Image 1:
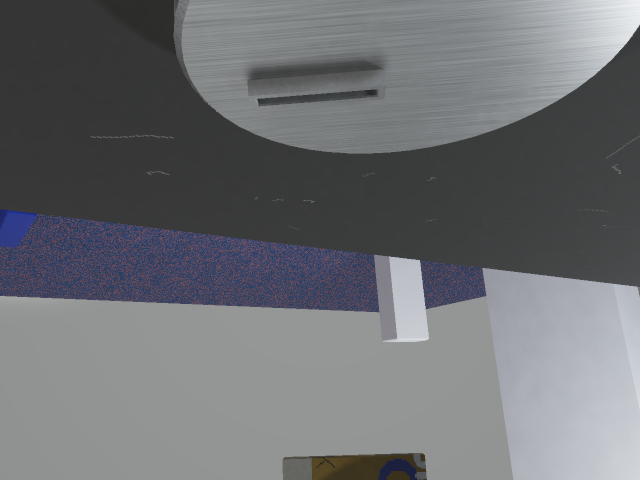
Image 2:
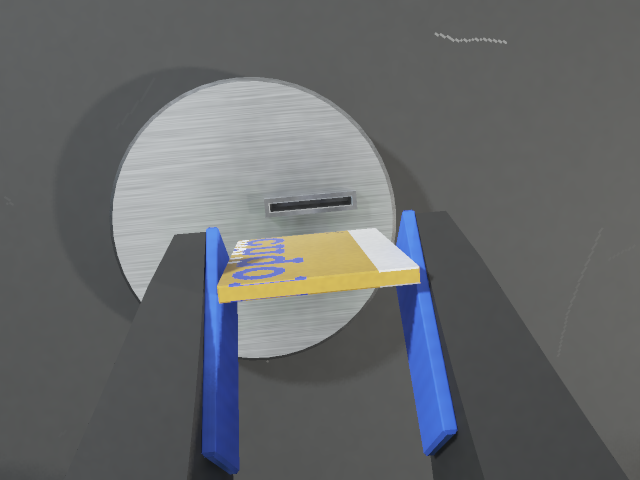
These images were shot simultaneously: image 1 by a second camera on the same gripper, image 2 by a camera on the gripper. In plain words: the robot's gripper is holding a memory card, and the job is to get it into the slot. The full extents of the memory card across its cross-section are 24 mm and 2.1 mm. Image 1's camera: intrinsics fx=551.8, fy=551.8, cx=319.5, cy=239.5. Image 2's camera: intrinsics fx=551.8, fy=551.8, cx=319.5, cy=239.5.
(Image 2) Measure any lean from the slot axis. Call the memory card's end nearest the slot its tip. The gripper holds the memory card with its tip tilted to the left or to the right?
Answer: The tip is tilted to the left.
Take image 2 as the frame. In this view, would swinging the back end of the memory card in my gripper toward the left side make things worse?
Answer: No
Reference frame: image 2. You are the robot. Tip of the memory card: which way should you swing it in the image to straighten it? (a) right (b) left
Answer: a
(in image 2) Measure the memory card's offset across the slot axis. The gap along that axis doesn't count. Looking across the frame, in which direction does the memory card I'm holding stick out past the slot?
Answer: To the left.
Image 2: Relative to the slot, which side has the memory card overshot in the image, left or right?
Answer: Left
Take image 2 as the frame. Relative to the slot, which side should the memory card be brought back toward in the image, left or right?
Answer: Right
